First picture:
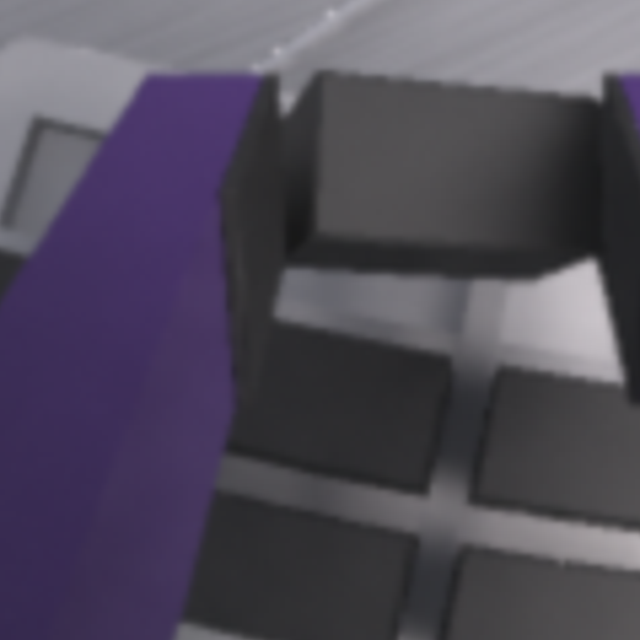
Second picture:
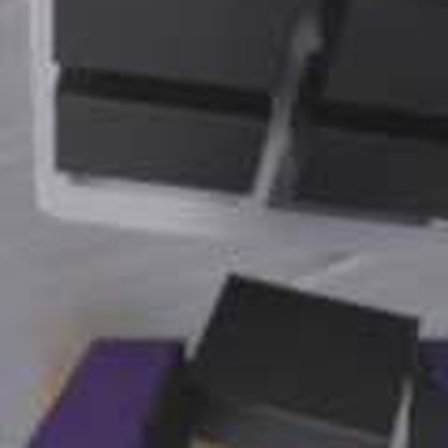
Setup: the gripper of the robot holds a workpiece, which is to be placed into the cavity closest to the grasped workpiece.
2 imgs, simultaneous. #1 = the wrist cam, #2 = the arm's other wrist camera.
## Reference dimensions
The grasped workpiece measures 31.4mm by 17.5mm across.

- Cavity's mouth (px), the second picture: (358, 189)
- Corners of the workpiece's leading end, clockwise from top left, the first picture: (285, 126), (526, 147), (527, 277), (278, 263)
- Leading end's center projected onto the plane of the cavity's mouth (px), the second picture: (320, 185)
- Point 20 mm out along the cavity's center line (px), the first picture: (352, 214)
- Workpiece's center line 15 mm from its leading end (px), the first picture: (443, 178)
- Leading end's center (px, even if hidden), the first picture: (407, 204)
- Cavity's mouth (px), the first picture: (362, 251)

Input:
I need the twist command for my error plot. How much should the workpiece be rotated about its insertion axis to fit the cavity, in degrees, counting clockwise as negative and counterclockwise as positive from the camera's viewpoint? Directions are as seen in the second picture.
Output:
-11°

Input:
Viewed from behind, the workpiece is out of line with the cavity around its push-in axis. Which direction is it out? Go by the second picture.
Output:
Counterclockwise
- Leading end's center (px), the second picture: (322, 324)

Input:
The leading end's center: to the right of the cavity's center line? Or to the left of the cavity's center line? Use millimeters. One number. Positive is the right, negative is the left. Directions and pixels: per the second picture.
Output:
-7.0
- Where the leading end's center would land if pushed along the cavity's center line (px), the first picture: (412, 260)

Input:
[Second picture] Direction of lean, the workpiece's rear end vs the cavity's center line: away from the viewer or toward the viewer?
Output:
Toward

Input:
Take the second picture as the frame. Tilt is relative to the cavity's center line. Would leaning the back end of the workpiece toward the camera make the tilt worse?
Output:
Yes
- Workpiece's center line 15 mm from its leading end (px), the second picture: (296, 401)
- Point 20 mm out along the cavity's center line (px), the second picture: (363, 281)

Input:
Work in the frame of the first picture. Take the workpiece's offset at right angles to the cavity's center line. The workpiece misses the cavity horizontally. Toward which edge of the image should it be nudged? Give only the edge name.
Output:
left

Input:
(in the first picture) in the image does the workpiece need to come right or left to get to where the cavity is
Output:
left

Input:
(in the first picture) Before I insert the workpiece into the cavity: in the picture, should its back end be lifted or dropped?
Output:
Lifted

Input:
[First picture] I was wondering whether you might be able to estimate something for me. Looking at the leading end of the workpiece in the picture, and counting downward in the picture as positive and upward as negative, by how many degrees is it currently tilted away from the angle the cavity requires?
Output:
-4°
